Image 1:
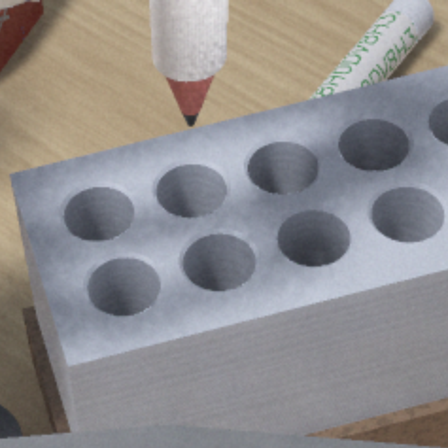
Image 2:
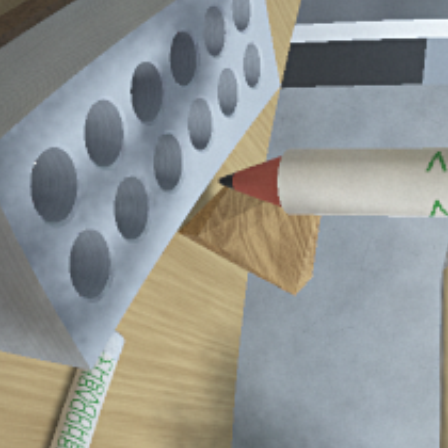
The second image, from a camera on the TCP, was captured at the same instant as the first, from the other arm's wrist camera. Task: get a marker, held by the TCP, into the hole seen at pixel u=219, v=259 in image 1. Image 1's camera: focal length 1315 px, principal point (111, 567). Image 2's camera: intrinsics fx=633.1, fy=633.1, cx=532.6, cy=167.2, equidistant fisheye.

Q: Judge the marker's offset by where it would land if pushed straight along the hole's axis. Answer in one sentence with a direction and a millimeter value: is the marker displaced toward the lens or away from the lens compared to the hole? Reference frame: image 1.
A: It is displaced 10.2 mm away from the lens.
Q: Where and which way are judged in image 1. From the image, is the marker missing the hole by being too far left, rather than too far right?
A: Yes
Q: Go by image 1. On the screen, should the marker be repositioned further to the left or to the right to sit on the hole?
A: It should be repositioned further to the right.
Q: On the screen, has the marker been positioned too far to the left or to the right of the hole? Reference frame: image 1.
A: It has been positioned too far to the left.
